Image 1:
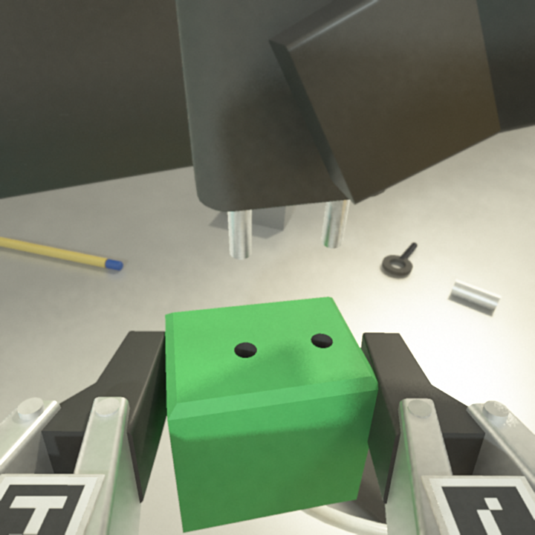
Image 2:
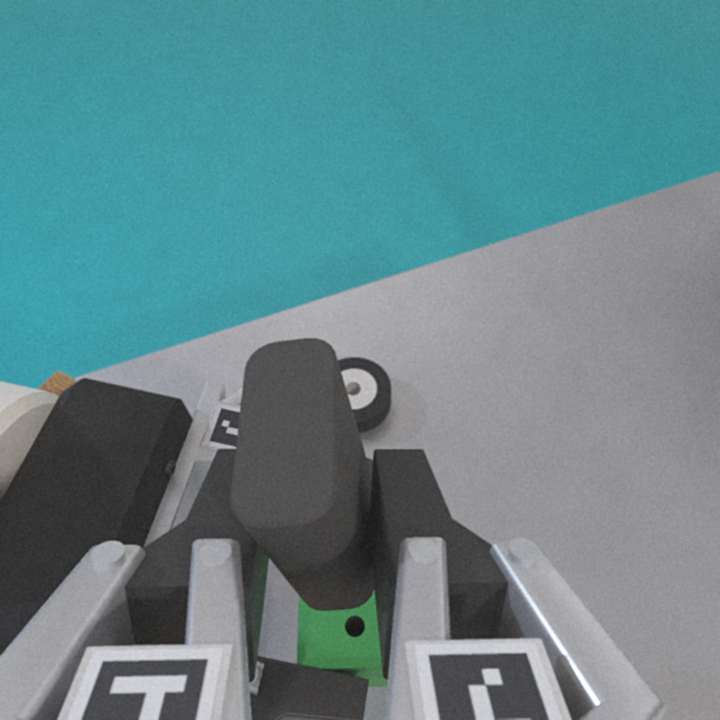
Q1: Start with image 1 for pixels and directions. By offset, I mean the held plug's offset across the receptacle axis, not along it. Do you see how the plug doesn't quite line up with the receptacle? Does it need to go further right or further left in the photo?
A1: It needs to go further right.
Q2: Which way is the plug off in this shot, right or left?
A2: It's off to the left.
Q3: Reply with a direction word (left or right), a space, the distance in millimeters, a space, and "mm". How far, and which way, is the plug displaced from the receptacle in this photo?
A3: left 0.8 mm
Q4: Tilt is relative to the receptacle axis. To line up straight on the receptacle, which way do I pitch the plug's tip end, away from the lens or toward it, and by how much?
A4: Toward the lens, 10°
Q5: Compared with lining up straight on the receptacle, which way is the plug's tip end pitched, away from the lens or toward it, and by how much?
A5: Away from the lens, 10°
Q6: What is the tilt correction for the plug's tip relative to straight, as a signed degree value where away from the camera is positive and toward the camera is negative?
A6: -10°
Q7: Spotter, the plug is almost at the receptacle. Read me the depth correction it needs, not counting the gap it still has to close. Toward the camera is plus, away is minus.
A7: -2.0 mm
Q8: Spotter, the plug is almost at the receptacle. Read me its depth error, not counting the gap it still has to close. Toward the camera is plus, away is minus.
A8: +2.0 mm
